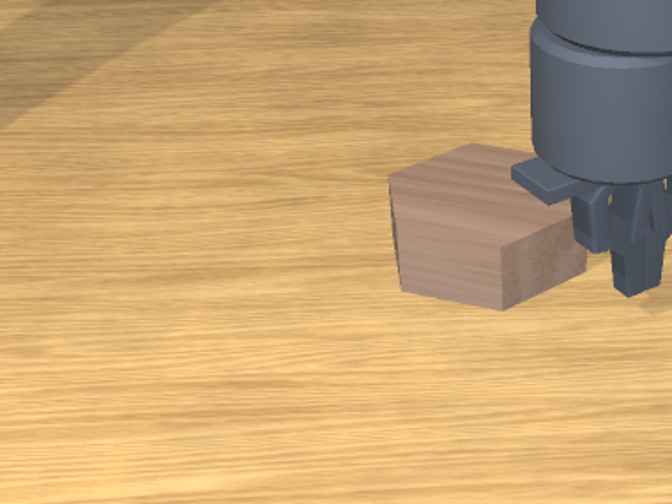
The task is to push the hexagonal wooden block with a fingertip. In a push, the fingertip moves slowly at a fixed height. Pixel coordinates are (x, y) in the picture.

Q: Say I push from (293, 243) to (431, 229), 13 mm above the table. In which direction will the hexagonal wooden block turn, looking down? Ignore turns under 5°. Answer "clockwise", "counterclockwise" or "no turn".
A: no turn

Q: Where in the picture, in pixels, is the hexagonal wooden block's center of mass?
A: (486, 222)

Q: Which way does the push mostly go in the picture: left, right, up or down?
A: right
